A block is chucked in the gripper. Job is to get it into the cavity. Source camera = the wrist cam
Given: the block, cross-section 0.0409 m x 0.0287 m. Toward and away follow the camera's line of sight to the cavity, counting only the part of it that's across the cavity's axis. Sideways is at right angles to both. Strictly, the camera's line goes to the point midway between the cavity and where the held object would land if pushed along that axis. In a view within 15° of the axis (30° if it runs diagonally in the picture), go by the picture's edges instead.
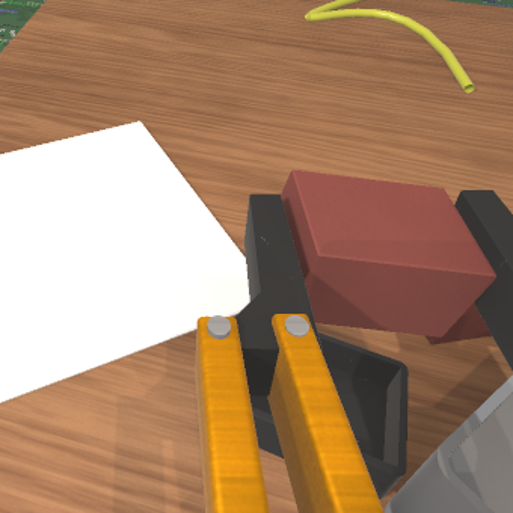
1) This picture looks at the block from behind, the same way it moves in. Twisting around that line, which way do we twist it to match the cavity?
Clockwise.
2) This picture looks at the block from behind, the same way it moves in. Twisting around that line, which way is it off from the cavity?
Counterclockwise.
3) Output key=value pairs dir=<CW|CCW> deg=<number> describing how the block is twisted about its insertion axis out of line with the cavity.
dir=CCW deg=21
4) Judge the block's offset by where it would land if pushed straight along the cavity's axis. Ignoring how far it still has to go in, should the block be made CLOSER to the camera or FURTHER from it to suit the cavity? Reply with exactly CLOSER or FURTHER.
CLOSER
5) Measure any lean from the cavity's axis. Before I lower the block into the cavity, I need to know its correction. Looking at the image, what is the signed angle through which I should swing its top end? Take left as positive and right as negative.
5°
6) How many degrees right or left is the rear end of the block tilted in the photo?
5° right.
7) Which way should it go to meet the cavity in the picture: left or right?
Right
